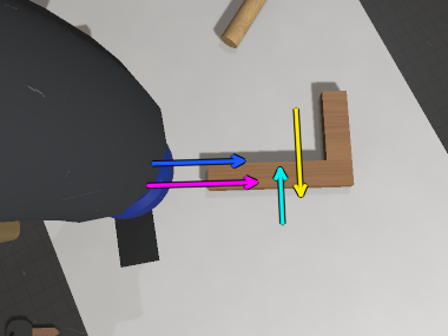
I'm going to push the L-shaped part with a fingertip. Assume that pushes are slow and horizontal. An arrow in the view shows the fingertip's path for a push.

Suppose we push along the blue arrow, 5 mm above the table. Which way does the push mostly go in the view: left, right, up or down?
right

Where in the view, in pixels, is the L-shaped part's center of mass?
(298, 159)

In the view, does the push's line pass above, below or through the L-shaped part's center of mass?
Through it

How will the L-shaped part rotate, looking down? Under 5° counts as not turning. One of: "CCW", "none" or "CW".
none
